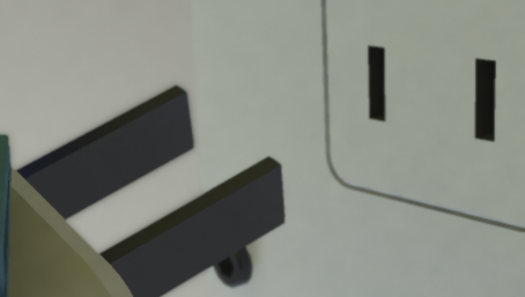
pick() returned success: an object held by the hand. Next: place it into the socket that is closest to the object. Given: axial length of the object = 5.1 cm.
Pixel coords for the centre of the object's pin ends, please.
(233, 150)
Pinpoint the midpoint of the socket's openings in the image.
(428, 91)
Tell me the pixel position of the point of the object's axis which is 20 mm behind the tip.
(29, 264)
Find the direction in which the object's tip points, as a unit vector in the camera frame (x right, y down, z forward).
[0.82, -0.48, 0.32]
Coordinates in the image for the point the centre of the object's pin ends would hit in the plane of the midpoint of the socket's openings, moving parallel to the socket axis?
(396, 107)
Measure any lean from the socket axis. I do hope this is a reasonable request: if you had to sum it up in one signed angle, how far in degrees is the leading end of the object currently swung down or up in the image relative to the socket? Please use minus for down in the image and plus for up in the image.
+14°
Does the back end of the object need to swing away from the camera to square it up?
No
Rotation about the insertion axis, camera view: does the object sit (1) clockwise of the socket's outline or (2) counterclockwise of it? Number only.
1
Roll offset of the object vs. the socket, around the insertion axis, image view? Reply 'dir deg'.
cw 20
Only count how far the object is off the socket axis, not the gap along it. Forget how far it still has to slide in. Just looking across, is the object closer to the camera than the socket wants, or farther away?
farther away
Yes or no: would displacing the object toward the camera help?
Yes
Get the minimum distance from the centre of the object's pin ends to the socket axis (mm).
4.4 mm
